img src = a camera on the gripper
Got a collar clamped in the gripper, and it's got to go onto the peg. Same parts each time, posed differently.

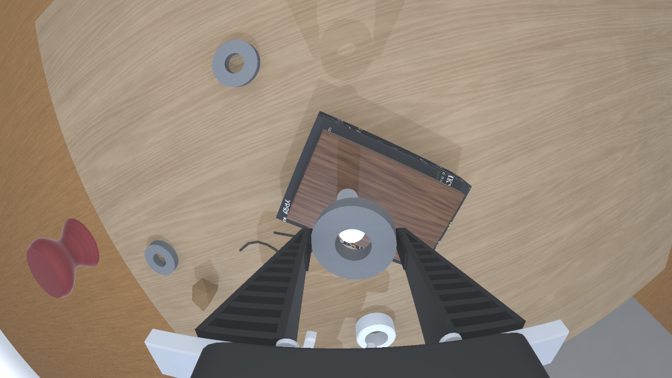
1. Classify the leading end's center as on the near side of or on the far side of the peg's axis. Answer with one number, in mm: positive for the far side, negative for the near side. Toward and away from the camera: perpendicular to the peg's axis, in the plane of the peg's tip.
-10
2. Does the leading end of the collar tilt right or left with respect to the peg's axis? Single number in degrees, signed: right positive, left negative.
+9.8
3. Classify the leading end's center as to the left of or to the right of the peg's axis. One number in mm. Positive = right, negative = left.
+1
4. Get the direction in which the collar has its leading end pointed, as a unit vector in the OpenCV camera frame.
[0.15, -0.35, 0.92]

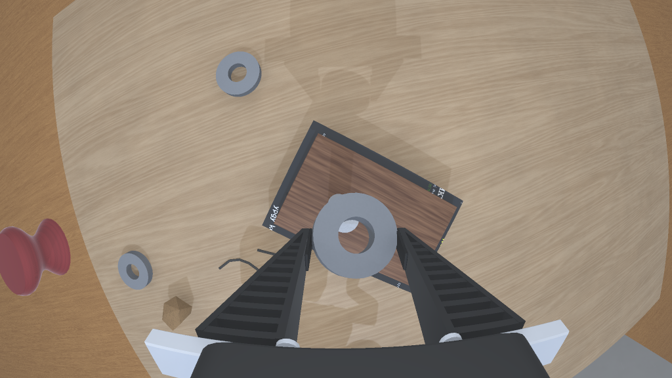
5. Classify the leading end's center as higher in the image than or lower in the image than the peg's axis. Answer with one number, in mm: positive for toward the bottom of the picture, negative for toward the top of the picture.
+4
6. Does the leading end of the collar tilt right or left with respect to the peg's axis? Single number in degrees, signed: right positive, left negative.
-5.6
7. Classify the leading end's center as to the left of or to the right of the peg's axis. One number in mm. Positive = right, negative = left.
+1
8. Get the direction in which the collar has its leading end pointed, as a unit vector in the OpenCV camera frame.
[-0.16, 0.25, 0.95]

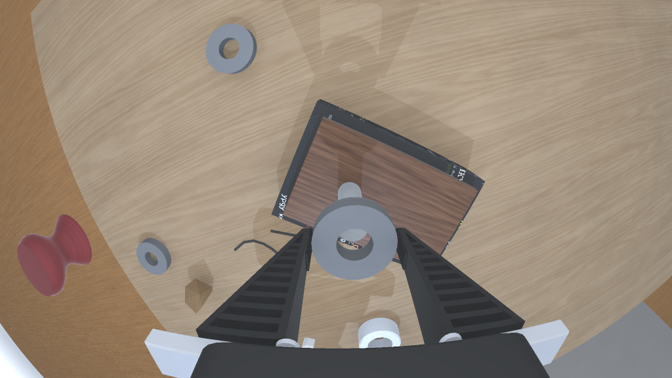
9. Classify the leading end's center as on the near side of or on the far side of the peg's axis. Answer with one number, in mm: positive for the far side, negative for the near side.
0
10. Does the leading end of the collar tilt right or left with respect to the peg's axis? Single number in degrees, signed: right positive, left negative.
0.0
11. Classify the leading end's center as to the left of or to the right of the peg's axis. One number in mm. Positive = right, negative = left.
0
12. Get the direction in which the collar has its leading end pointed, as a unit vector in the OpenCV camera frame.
[0.00, -0.33, 0.94]

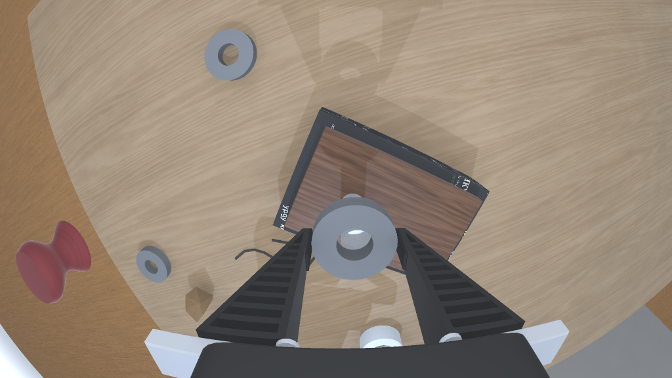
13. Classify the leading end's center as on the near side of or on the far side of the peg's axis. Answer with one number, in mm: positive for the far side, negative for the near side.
-5
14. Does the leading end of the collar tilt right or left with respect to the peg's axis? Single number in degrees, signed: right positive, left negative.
0.0
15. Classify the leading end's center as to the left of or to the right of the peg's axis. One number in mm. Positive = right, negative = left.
-1
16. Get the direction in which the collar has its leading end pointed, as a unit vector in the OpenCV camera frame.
[0.00, -0.33, 0.94]

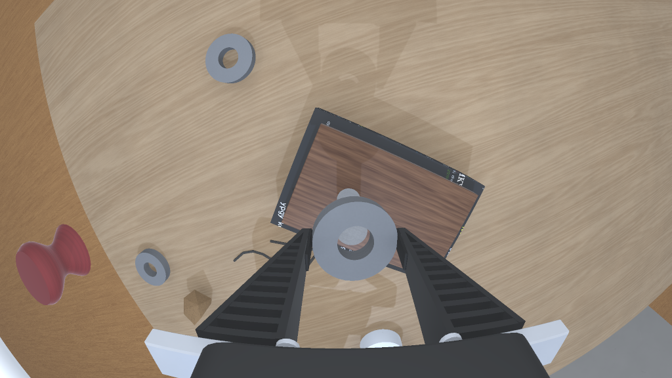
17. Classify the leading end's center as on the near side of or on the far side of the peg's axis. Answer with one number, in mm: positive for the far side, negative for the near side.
0
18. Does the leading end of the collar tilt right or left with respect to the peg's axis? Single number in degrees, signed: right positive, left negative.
-6.1
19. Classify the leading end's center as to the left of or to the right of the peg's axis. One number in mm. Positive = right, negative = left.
0
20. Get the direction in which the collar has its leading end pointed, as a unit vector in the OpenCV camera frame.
[-0.10, -0.23, 0.97]
